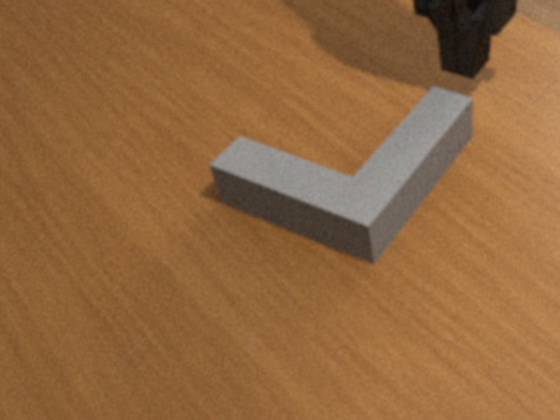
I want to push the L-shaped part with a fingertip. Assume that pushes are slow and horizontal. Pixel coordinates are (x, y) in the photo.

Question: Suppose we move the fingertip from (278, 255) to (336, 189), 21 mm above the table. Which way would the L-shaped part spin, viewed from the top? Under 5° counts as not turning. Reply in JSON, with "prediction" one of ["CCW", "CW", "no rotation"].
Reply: {"prediction": "no rotation"}
